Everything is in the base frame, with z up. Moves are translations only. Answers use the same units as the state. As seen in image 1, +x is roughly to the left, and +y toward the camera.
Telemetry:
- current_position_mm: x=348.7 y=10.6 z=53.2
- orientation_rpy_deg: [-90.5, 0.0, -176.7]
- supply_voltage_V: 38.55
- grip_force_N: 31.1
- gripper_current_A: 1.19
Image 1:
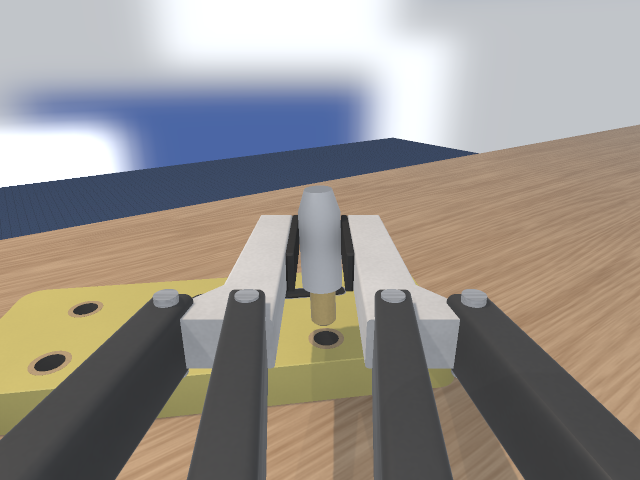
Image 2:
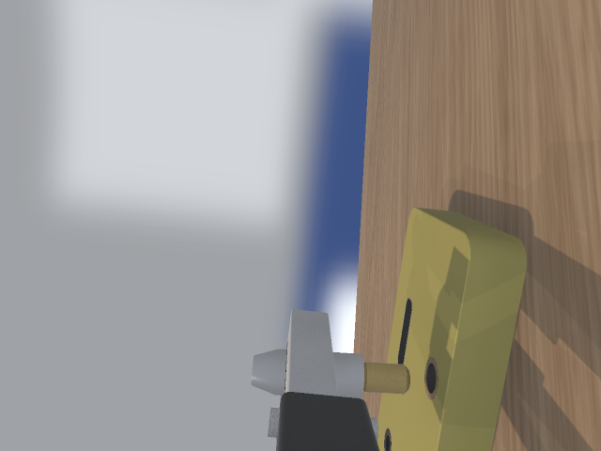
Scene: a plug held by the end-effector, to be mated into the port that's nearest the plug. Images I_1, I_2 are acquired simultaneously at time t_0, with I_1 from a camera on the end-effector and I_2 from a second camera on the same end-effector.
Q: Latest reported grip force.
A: 31.1 N
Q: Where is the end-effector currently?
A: x=348.7 y=10.6 z=53.2
